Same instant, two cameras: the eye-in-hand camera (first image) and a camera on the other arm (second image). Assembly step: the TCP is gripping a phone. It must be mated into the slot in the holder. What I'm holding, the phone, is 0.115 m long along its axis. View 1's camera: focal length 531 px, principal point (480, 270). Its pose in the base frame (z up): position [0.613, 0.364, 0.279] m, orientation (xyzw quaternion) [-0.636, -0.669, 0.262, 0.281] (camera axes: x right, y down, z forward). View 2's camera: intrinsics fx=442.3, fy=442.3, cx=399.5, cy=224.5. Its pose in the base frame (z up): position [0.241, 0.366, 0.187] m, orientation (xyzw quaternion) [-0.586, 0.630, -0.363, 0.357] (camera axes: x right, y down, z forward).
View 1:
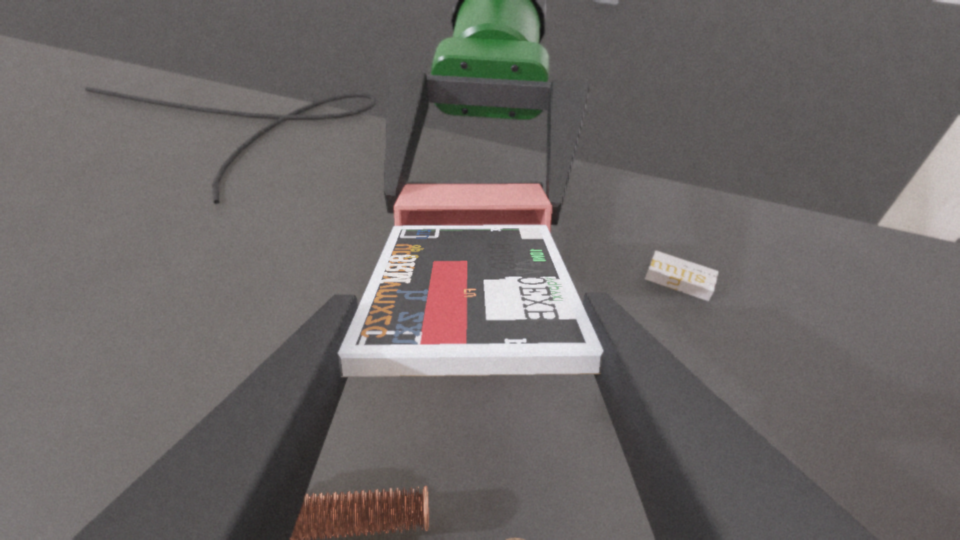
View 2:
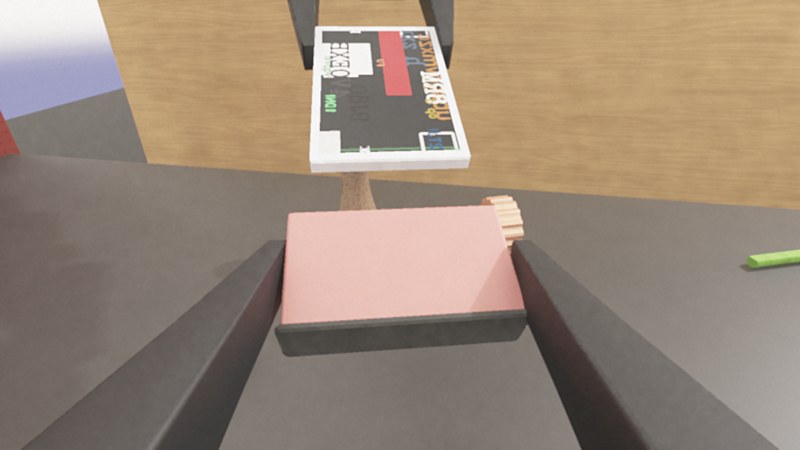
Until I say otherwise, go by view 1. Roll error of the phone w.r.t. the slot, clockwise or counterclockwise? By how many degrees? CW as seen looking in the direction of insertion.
0.0°
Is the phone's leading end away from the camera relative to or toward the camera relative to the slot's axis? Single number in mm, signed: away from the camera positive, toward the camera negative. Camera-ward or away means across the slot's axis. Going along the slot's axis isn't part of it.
-3.6
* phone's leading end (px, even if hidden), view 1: (470, 232)
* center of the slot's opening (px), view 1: (473, 221)
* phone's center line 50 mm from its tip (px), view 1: (470, 273)
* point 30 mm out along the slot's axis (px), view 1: (473, 240)
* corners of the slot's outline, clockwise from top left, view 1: (400, 210), (545, 210), (544, 232), (401, 233)
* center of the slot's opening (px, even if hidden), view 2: (393, 223)
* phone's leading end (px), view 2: (391, 165)
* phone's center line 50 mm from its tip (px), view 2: (383, 97)
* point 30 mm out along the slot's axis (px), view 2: (387, 171)
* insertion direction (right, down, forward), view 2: [0.10, 0.78, -0.62]
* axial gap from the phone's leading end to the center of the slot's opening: 29.7 mm
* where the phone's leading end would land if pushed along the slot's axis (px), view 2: (397, 217)
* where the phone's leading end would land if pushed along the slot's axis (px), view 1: (470, 215)
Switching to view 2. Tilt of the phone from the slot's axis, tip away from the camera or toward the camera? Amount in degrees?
0.0°
